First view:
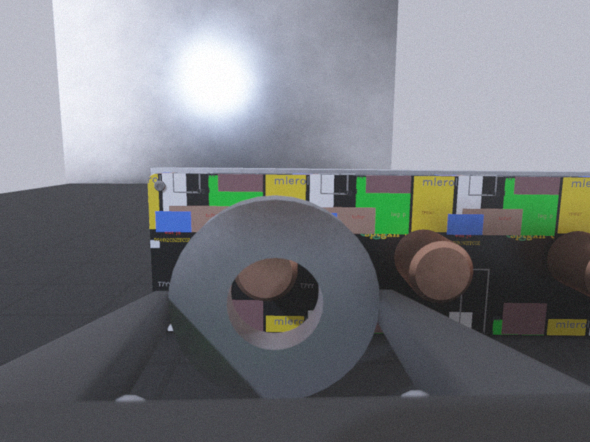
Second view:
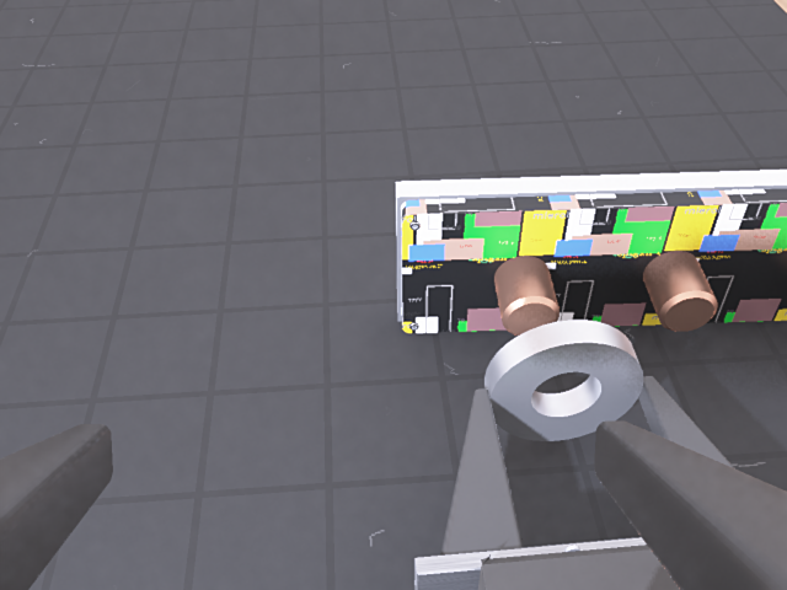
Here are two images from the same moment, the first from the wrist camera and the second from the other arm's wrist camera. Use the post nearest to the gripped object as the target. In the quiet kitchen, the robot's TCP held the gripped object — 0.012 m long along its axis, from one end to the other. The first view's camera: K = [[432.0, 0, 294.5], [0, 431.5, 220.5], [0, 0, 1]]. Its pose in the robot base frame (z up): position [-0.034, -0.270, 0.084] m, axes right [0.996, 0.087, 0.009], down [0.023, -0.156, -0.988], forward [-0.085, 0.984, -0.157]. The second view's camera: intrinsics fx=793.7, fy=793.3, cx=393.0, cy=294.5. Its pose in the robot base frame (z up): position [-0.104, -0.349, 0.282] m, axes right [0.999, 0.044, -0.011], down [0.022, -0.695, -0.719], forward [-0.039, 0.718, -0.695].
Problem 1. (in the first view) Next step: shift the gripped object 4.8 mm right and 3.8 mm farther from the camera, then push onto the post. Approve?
Not yet. That move goes the wrong way. Tilt the gripped object's back end 2.9 degrees left, pivoting on its leading end. Shift the gripped object 4.8 mm left and 3.8 mm farther from the camera. Then push it straight on.
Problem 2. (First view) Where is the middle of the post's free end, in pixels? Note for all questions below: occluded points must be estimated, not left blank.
(265, 272)
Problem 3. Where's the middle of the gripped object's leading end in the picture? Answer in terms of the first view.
(275, 291)
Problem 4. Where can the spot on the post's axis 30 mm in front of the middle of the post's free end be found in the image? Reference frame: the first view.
(257, 298)
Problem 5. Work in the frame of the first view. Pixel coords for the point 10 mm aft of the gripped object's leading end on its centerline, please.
(275, 302)
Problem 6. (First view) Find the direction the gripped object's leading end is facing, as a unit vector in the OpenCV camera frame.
[-0.04, -0.16, 0.99]
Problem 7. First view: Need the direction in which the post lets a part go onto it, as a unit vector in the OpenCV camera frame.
[0.01, -0.16, 0.99]
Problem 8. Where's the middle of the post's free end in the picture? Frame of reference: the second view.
(531, 320)
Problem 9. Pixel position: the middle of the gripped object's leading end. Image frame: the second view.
(559, 372)
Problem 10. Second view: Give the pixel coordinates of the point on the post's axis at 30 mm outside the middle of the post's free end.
(543, 374)
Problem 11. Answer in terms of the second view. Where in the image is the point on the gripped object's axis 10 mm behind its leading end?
(565, 391)
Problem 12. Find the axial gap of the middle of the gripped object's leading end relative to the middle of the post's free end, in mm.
31.5
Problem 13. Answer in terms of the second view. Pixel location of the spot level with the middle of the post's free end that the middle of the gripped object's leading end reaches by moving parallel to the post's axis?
(545, 315)
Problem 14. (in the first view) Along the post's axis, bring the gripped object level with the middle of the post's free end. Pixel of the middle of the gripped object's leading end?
(279, 265)
